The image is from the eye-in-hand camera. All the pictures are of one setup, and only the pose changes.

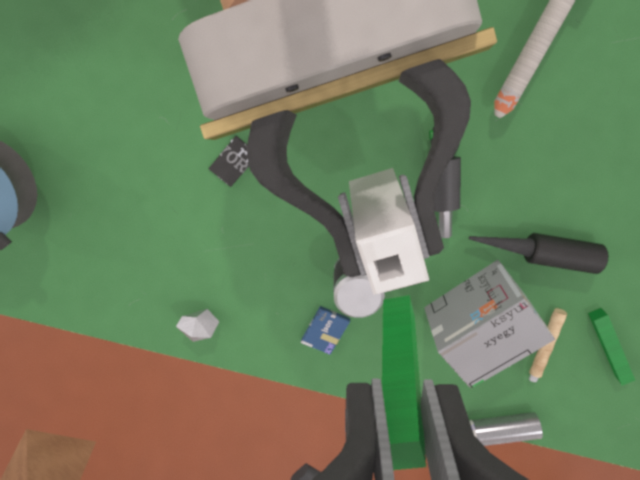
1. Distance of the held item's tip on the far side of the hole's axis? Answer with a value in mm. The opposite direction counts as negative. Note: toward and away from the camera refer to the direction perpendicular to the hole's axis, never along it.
2.6

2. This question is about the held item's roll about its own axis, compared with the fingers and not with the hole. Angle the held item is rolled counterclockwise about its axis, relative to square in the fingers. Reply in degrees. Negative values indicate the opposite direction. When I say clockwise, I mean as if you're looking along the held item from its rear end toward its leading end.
17

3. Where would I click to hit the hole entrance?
(389, 268)

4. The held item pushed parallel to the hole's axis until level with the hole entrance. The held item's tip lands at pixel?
(391, 273)

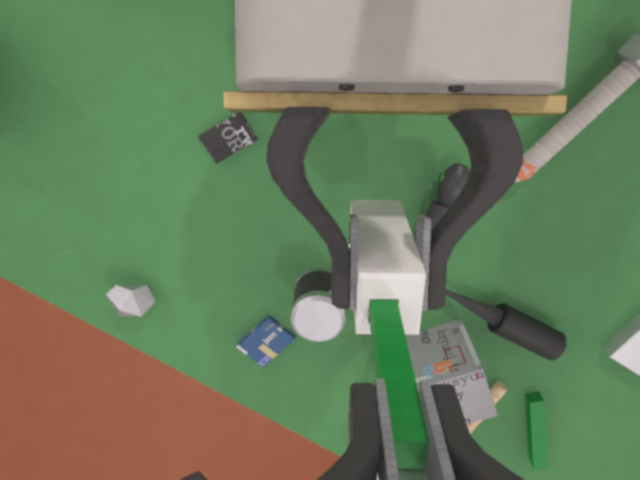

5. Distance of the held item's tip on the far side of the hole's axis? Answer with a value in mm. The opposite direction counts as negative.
-0.2

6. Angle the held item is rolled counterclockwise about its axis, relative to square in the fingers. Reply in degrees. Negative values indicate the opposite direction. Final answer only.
0

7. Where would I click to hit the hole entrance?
(383, 311)

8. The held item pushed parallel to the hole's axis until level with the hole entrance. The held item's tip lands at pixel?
(383, 310)

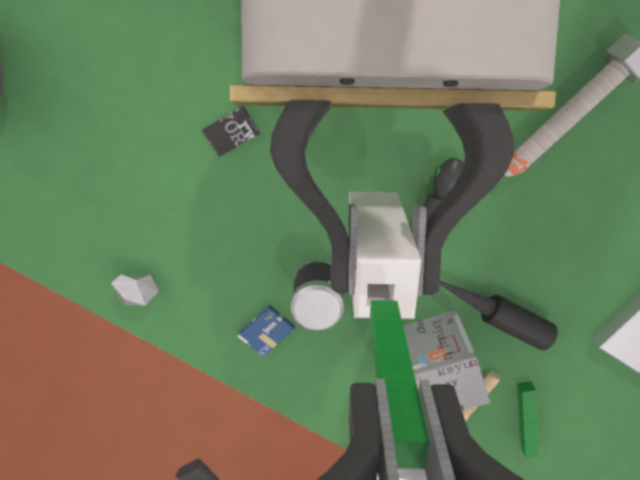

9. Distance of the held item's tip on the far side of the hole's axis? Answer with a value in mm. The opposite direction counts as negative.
0.0

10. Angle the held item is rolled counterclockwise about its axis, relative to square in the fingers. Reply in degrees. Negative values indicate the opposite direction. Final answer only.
0

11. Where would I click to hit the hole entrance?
(380, 295)

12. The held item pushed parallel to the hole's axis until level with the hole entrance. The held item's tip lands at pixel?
(380, 295)
